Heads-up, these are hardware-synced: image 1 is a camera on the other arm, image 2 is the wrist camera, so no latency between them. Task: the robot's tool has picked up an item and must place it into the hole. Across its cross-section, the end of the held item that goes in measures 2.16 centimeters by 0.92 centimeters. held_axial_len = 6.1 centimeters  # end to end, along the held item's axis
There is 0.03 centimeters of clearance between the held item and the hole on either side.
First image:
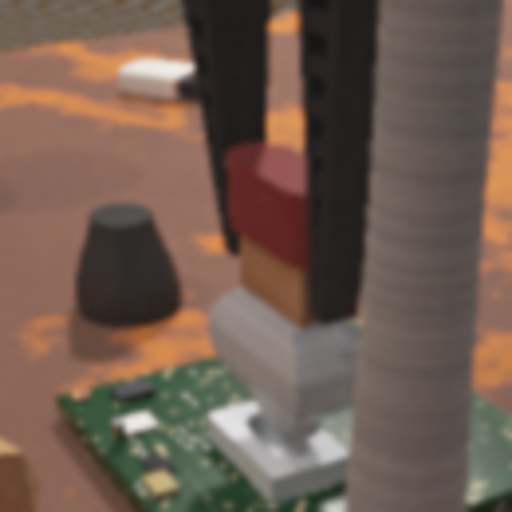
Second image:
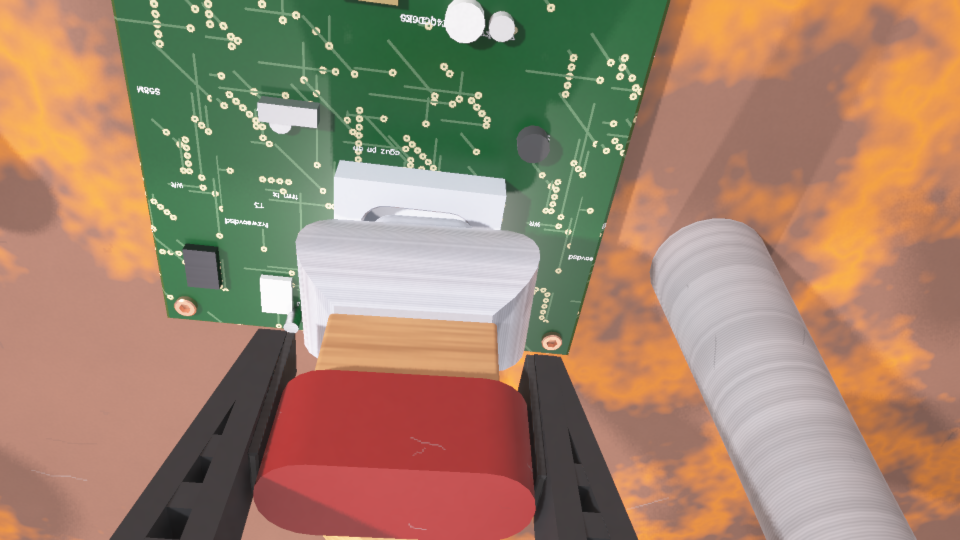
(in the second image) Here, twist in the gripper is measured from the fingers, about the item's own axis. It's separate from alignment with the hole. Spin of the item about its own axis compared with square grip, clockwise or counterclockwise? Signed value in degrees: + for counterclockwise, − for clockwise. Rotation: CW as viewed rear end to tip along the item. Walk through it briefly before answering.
Across its tip, its midline runs from (372, 232) to (474, 238)
Square in the fingers, that would run from (372, 230) to (474, 240)
So it's rolled about 3° counterclockwise
Answer: 3

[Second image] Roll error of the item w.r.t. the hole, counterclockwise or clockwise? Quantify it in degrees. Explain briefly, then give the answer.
Across its tip, its midline runs from (372, 232) to (474, 238)
Matched to the hole, that would run from (372, 230) to (474, 240)
So it's rolled about 3° counterclockwise
Answer: 3° counterclockwise

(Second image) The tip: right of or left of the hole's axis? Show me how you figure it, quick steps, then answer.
Tip at (423, 235), hole at (416, 232)
Gap along the axis ≈ 4.4 mm
Pushed straight in, it lands at (424, 223)
Its miss has a component of 6.9 px right
Scale that way ≈ 4.91 px/mm
Offset = 6.9 / 4.91 = 1.4 mm
Answer: Right

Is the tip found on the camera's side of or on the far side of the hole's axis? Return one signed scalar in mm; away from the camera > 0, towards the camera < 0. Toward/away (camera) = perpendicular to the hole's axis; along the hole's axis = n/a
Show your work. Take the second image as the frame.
The second image: tip at (423, 235), hole at (416, 232)
The first image: tip at (288, 418), hole at (277, 433)
Let g be the gap along the axis, d the offset away from the second image's camera, and s the offset to the right in the second image
s ≈ 1.4 mm
In the second image it looks 0.5 mm out along the axis: 0.55 g + 0.84 d - 0.01 s = 0.5
In the first image it looks 3.7 mm out along the axis: 0.85 g - 0.24 d - 0.46 s = 3.7
Solving: g = 4.5 mm, d = -2.3 mm
Answer: -2.3

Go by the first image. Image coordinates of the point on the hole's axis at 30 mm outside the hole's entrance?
(276, 322)

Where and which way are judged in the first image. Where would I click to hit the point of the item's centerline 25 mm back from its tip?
(287, 325)

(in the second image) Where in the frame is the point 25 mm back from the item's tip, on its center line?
(415, 317)

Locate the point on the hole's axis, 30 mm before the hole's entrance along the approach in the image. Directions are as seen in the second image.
(405, 328)

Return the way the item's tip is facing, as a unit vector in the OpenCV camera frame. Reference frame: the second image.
[0.00, -0.59, 0.80]

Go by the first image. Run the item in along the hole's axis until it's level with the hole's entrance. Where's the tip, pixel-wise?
(288, 434)
